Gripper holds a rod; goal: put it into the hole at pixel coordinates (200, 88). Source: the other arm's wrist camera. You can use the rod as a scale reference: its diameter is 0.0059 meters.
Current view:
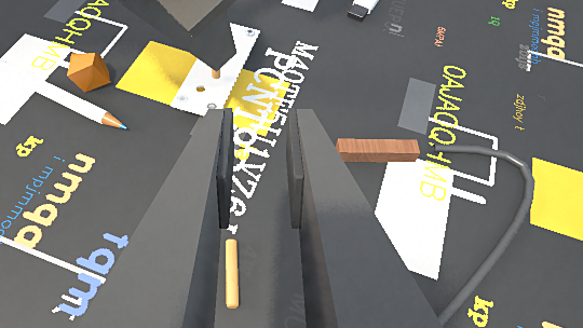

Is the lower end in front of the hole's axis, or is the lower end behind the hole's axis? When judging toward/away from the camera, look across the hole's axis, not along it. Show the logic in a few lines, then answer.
Lower end at [216, 76], hole at [200, 88]
Gap along the axis ≈ 2.3 mm
Pushed straight in, it lands at [216, 79]
Its miss has a component of 8.7 px away from the viewer
Scale that way ≈ 1.16 px/mm
Offset = 8.7 / 1.16 = 7.5 mm
Final answer: Behind

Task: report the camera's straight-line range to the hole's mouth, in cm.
30.2 cm

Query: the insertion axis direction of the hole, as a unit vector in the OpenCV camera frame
[-0.05, 0.58, 0.81]

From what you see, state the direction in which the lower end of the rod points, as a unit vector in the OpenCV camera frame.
[-0.06, 0.58, 0.81]
